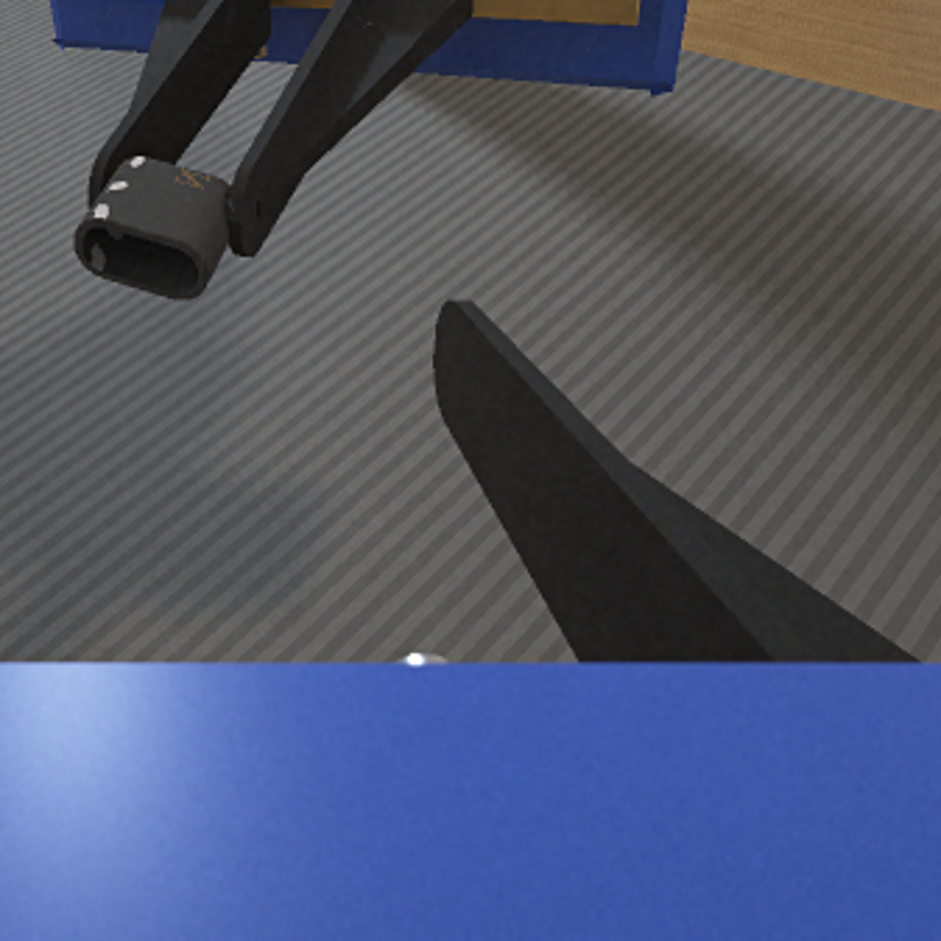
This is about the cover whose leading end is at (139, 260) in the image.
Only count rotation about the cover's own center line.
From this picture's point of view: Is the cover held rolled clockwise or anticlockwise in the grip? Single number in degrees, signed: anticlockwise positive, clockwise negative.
-12
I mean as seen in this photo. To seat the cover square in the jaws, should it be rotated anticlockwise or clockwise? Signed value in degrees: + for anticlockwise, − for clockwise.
12
